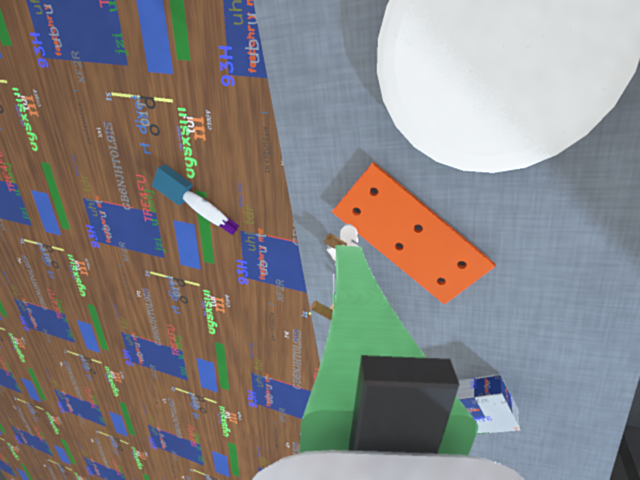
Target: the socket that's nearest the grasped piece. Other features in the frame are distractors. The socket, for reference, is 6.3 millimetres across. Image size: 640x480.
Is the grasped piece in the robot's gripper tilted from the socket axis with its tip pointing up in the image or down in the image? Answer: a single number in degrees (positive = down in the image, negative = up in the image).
-2
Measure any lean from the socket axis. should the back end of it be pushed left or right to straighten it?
left
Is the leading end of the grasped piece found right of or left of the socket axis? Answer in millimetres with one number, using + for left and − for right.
1.6
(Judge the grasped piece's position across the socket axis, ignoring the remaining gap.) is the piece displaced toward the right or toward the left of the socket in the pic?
toward the left
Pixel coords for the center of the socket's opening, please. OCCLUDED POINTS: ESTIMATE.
[373, 191]
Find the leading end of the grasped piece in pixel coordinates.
[348, 227]
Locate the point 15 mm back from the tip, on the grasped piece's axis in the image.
[349, 241]
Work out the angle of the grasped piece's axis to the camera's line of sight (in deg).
29°
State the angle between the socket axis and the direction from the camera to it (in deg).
24°
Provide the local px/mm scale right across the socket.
1.5
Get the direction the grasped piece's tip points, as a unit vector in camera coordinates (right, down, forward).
[0.03, -0.50, 0.87]
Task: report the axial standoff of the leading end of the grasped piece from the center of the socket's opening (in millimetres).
56.8 mm
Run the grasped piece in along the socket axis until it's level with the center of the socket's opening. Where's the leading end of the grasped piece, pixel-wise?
[371, 191]
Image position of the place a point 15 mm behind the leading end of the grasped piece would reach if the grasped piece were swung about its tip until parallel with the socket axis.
[340, 240]
